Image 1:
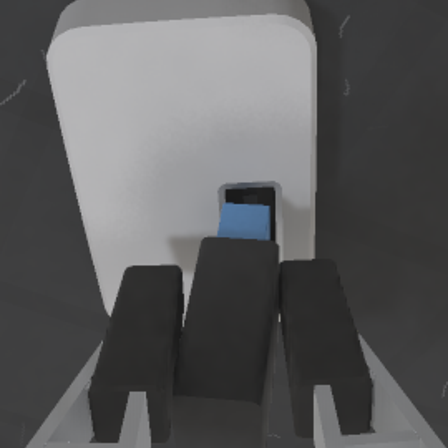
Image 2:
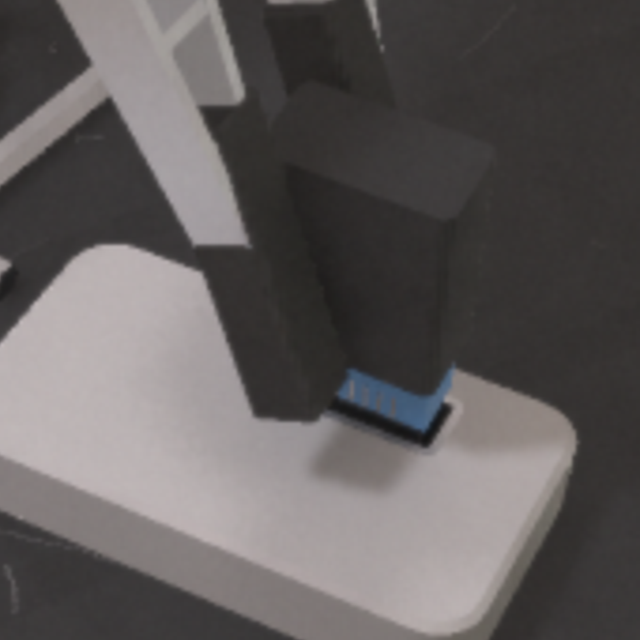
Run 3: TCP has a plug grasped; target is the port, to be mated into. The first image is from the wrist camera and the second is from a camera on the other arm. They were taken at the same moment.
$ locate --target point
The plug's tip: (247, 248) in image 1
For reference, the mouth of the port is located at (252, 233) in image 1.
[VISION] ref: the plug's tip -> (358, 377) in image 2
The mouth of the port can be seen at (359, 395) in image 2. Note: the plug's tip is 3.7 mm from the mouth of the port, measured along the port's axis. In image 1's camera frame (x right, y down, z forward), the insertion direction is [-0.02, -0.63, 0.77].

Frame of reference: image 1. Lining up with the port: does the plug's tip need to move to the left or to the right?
Right

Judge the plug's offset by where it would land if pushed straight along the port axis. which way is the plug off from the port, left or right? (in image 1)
left

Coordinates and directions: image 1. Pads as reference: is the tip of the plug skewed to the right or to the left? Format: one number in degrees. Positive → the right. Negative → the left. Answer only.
+8

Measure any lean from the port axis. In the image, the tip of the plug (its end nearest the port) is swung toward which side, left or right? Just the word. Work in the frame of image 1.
right

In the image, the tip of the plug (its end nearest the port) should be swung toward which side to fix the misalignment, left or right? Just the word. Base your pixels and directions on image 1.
left

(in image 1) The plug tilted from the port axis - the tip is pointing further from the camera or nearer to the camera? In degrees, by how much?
0°
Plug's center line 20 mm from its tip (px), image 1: (233, 341)
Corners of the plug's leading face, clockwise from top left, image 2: (294, 323), (451, 387), (424, 432), (265, 367)
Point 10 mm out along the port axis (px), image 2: (368, 334)
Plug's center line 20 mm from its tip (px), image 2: (367, 264)
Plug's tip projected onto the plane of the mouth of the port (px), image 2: (354, 399)
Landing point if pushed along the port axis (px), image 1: (247, 233)
